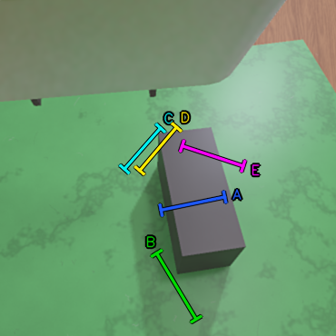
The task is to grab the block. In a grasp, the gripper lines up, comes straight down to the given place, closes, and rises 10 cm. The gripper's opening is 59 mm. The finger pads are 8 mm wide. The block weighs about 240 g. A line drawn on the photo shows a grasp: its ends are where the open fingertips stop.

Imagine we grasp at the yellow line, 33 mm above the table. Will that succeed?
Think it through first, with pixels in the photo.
Open fingertips: [139, 170] and [176, 127]
Way in: clear.
The fingers overlap it by 19 mm from their tips.
They meet a corner or a slope.
That's too steep for friction to hold.
Answer: No.
